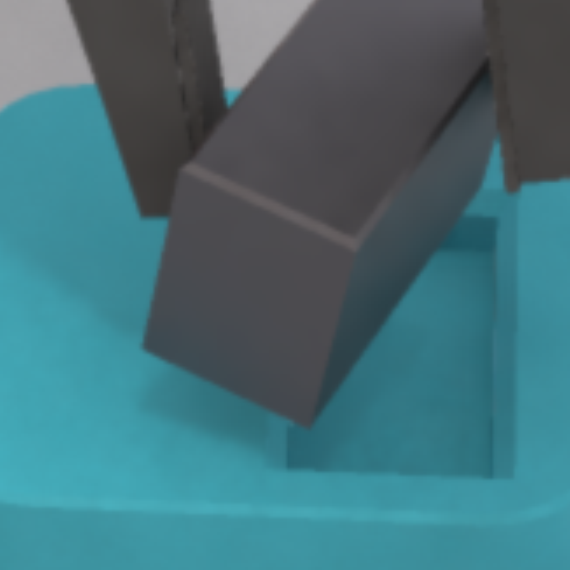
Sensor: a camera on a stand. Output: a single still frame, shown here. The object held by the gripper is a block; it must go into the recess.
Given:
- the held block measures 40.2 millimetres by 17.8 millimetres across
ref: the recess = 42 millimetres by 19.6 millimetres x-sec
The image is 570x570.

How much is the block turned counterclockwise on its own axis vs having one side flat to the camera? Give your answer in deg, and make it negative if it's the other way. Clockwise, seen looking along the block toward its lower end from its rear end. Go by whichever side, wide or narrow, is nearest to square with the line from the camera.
-16

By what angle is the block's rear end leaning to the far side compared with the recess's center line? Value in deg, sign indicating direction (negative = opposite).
-7

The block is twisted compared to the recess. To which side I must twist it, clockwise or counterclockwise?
Counterclockwise

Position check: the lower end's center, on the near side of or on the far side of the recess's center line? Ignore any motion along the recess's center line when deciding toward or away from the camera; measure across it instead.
Near side

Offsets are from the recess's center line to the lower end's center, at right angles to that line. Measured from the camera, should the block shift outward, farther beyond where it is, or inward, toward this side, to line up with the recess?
Outward

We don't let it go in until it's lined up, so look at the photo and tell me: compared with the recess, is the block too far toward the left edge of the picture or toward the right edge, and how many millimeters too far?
Toward the left edge, 8 mm

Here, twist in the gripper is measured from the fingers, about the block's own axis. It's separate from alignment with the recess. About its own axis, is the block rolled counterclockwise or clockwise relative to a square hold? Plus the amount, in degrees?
Clockwise, 25 deg

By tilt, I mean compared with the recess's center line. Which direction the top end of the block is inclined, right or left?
It is inclined to the right.

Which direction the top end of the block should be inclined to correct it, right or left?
It should be inclined to the left.

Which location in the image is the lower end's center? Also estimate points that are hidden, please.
(314, 270)

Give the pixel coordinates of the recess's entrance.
(396, 324)

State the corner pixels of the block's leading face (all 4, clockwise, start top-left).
(324, 124), (471, 192), (304, 427), (149, 353)

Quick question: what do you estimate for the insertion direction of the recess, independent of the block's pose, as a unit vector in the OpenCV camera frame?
[0.00, 0.72, 0.69]

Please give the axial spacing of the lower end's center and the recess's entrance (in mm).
8 mm

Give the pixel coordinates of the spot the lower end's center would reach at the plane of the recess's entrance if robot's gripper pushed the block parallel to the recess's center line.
(312, 339)

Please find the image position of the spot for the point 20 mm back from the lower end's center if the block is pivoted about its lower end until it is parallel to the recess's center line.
(319, 98)

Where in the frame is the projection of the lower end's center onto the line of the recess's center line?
(399, 255)

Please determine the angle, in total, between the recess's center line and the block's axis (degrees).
11 deg
